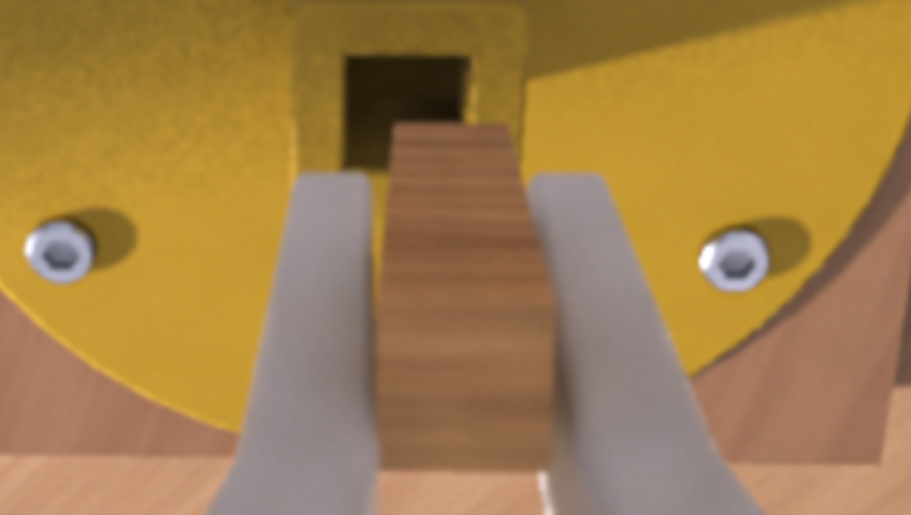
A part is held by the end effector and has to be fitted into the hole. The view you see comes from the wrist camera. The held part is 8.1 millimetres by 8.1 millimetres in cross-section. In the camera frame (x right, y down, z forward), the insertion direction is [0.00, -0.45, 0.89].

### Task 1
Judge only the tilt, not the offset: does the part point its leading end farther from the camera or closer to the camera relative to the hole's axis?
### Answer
farther
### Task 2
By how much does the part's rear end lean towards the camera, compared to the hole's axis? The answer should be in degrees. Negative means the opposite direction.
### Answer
+16
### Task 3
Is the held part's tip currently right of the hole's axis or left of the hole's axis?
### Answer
right
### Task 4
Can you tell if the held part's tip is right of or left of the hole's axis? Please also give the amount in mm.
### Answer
2.7 mm right
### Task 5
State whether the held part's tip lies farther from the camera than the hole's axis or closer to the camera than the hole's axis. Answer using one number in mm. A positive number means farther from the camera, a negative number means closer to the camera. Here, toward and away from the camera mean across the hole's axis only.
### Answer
+2.9
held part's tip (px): (450, 179)
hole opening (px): (407, 115)
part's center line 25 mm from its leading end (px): (455, 254)
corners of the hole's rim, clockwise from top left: (345, 55), (473, 57), (468, 172), (343, 171)
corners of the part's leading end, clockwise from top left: (394, 122), (508, 123), (506, 235), (393, 234)
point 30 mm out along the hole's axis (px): (421, 319)
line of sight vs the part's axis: 10°
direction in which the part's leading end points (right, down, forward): [0.04, -0.19, 0.98]
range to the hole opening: 14.8 cm
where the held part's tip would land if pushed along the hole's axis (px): (447, 147)
